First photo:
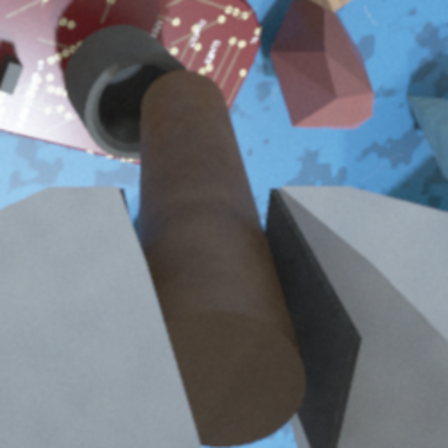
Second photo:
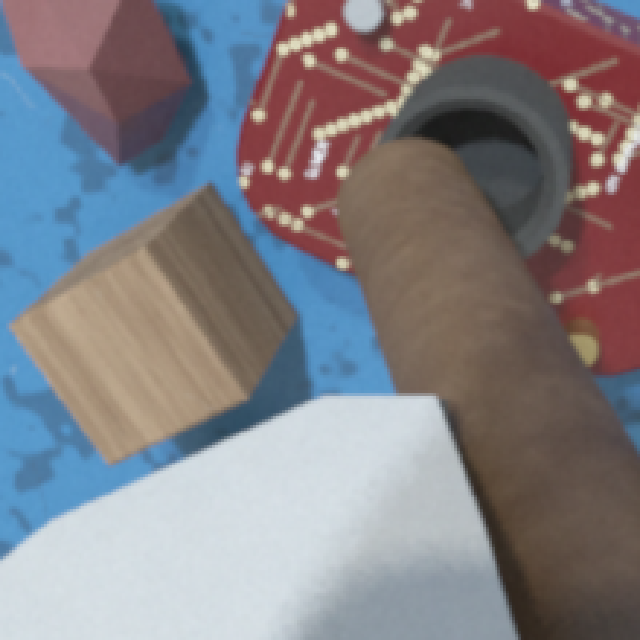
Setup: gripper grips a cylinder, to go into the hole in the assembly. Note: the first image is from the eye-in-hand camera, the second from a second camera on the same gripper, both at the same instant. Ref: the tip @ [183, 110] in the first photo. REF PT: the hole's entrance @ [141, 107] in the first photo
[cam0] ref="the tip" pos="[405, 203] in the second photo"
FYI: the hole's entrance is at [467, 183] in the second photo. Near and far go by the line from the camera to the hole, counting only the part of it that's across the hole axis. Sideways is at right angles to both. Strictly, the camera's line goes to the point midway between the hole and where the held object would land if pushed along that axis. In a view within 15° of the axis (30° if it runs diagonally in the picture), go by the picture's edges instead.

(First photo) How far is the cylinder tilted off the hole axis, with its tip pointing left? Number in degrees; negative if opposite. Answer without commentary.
-12

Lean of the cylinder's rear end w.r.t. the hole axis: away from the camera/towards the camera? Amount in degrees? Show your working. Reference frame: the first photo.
Tip at [183, 110]
50 mm back along its center line: [202, 256]
If it were straight, that would be at [346, 284]
The difference has a component of 89.5 px towards the camera
At about 6.09 px/mm, that's 89.5 / 6.09 = 14.7 mm
Its rear end leans asin(14.7 / 50) = 17° that way, so its tip points away from the camera
So: Towards, 17°
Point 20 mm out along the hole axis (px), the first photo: [184, 159]
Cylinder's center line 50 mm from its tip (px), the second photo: [540, 494]
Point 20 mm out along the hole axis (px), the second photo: [443, 247]
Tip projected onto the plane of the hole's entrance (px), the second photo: [413, 189]
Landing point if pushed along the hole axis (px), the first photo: [173, 99]

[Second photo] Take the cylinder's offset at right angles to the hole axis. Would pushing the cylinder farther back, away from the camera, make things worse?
Yes

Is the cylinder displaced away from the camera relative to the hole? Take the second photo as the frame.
Yes
